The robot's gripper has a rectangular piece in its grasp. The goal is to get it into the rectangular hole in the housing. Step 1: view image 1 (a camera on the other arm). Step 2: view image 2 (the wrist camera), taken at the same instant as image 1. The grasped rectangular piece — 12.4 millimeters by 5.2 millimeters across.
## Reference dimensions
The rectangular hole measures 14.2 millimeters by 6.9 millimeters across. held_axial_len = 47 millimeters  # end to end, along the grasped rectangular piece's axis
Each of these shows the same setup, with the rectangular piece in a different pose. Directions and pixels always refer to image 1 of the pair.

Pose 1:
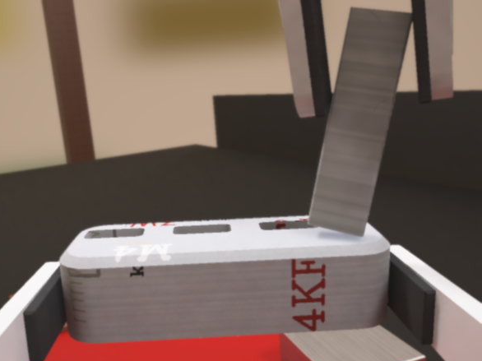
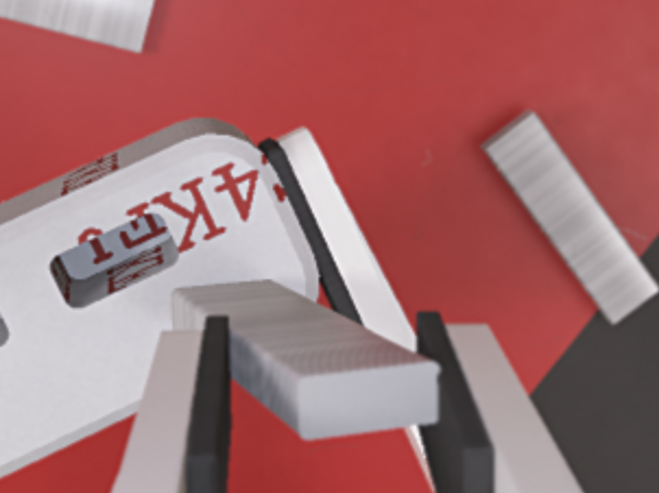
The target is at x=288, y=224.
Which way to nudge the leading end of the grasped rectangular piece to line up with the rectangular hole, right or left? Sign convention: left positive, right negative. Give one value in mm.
11.0
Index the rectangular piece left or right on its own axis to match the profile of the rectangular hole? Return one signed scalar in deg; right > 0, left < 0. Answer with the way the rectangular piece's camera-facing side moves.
23
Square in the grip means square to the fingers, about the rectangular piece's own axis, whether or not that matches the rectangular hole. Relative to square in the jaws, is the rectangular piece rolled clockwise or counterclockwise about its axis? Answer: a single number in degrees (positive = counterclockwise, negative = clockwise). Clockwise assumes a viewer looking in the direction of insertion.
1
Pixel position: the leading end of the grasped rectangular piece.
x=335, y=228

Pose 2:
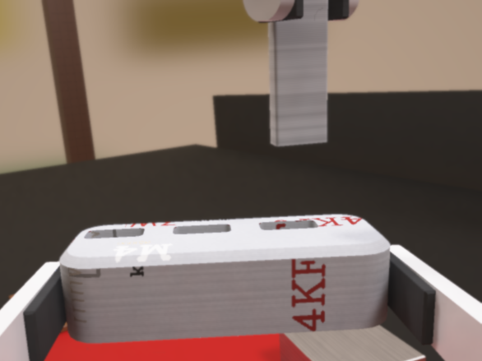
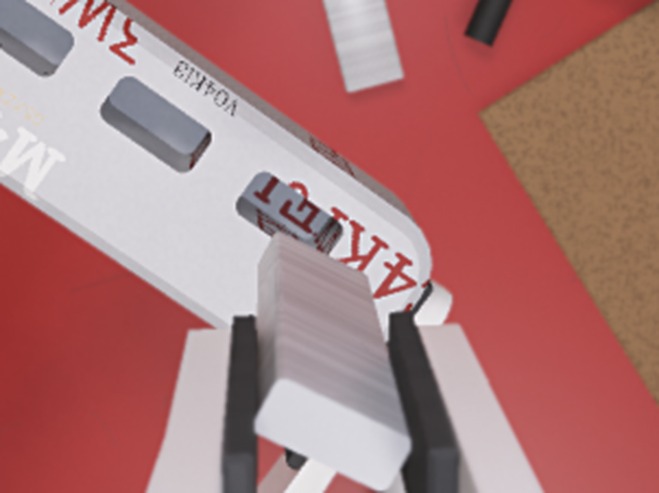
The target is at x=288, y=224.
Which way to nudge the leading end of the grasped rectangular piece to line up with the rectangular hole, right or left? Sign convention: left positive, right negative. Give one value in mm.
2.5
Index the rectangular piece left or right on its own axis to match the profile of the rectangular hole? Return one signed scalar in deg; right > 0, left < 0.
-9
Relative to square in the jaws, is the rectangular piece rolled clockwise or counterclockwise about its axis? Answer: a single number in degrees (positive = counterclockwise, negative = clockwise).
-28
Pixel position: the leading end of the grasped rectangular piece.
x=298, y=142

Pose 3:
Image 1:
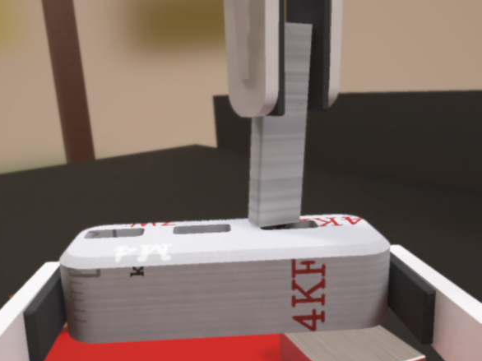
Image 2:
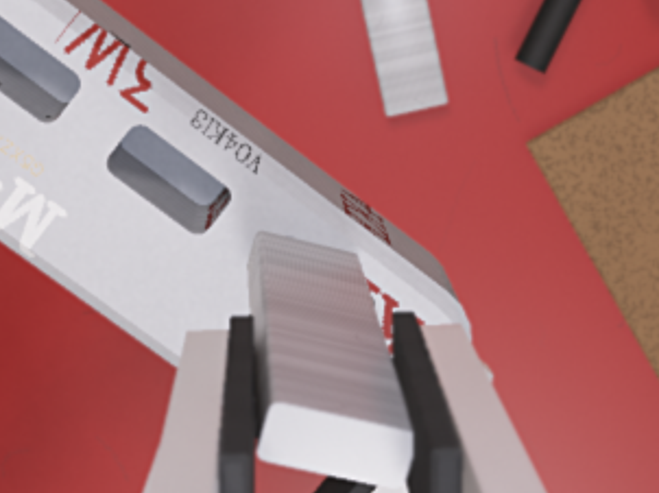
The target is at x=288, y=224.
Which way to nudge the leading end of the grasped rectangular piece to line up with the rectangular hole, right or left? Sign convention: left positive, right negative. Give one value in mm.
-3.4
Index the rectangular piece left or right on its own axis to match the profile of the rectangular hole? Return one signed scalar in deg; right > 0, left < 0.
-23
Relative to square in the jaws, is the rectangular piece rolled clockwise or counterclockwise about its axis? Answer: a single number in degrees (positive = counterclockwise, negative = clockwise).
-16
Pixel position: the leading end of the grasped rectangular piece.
x=274, y=221
